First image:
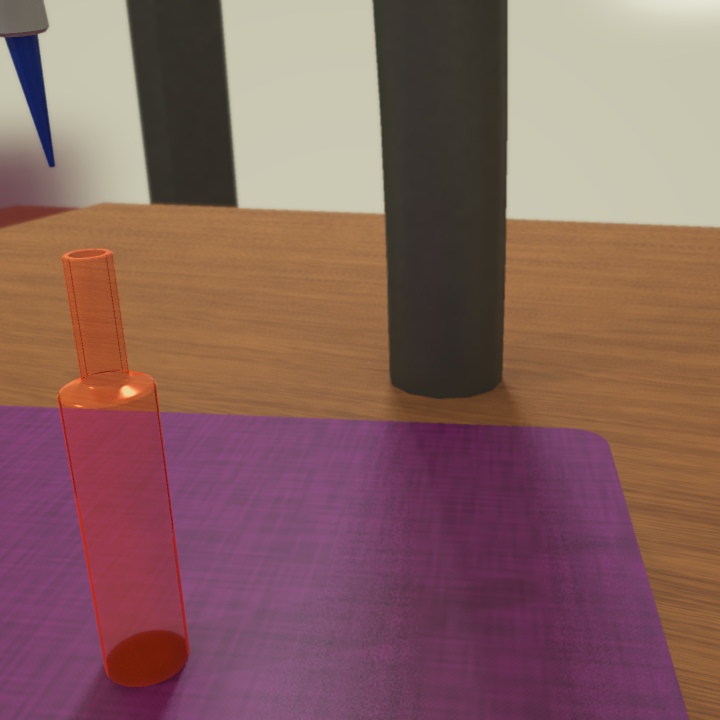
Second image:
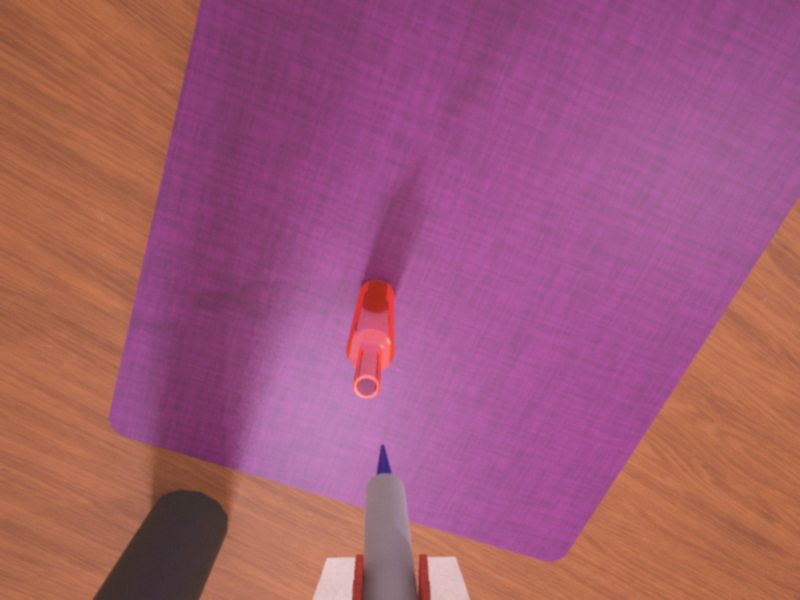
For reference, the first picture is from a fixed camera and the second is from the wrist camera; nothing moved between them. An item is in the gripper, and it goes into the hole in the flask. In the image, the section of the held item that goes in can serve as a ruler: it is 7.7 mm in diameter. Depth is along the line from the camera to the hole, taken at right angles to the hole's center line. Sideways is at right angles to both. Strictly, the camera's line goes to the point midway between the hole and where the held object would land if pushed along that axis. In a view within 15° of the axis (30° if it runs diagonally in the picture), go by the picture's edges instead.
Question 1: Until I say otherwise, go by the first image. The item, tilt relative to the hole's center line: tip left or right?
right
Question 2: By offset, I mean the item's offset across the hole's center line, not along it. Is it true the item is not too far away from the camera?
No
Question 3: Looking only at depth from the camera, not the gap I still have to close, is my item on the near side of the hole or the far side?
It's on the far side.
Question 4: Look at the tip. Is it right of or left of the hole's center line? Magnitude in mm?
left, 5 mm
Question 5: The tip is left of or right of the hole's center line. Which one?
left
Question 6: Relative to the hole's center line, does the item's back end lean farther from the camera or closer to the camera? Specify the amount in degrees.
closer, 9 degrees
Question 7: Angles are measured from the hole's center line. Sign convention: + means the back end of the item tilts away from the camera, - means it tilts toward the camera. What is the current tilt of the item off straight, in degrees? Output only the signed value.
-9
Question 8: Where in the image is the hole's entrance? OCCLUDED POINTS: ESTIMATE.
[87, 253]
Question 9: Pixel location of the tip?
[52, 166]
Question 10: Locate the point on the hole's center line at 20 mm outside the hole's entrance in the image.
[74, 171]
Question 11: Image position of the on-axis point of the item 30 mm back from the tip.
[22, 41]
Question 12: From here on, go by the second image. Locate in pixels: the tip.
[382, 446]
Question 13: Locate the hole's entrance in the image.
[366, 387]
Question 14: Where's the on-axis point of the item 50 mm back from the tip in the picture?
[386, 523]
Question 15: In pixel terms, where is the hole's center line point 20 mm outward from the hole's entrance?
[363, 412]
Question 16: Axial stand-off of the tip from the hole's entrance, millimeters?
20 mm
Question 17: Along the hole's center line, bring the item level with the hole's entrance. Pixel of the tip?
[383, 418]
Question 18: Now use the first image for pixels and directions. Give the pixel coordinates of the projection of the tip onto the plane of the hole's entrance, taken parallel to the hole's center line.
[64, 242]
